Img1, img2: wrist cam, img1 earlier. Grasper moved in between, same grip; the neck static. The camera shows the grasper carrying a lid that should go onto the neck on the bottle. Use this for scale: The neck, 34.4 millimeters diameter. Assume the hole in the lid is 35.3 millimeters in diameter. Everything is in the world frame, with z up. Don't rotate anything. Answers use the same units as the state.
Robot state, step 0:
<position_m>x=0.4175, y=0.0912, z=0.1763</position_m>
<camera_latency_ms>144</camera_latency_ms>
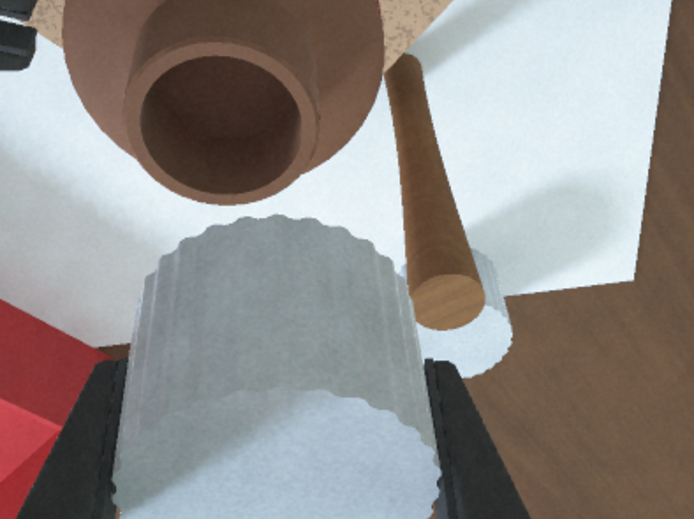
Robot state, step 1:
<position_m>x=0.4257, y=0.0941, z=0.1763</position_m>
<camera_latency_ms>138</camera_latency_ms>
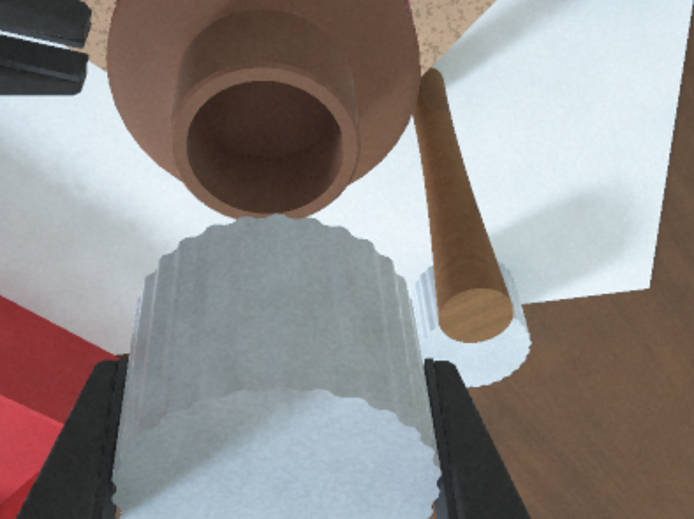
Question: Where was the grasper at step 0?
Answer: x=0.4175, y=0.0912, z=0.1763
